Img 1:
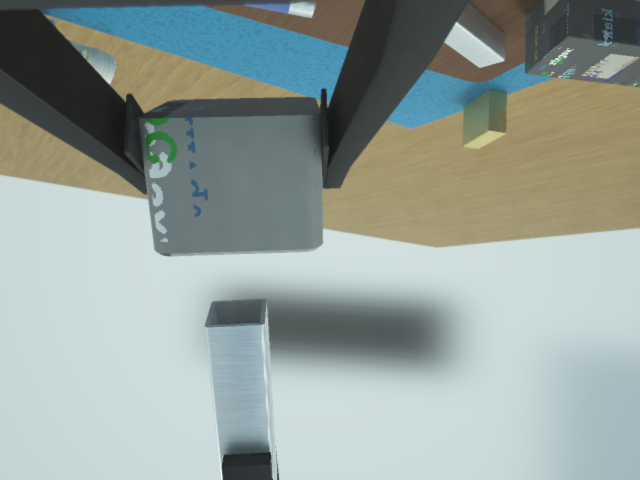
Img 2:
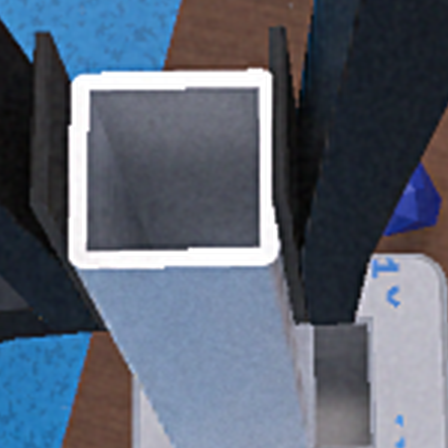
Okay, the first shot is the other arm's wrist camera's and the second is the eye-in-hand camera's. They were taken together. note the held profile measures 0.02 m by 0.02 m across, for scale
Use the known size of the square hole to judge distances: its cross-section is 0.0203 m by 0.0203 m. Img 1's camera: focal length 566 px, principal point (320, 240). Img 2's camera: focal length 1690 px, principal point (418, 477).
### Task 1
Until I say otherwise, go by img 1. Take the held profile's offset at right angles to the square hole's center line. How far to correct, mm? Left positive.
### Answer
-8.4 mm

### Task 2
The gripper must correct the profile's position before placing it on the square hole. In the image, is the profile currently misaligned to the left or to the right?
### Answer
To the left

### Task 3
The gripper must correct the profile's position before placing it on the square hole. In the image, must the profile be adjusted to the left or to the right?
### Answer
To the right

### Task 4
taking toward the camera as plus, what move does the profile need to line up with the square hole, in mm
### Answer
-6.6 mm

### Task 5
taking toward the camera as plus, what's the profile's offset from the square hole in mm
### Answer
+6.6 mm
